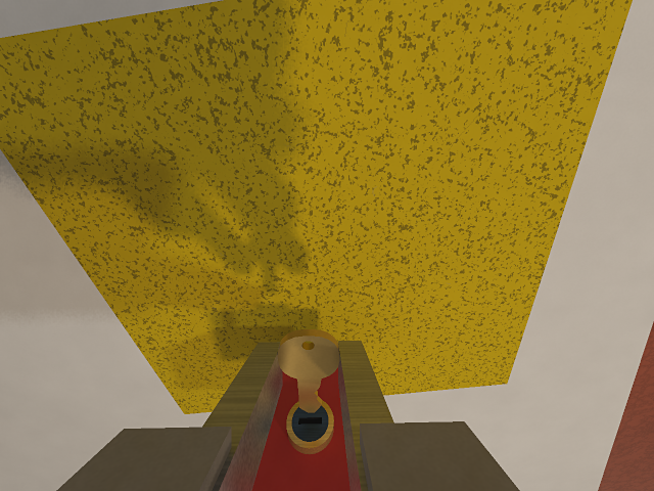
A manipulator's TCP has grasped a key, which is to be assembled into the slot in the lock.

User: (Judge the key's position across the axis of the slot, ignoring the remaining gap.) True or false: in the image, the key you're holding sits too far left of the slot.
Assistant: False
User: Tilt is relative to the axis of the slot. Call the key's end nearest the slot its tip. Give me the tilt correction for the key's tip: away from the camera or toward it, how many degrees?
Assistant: Away from the camera, 2°
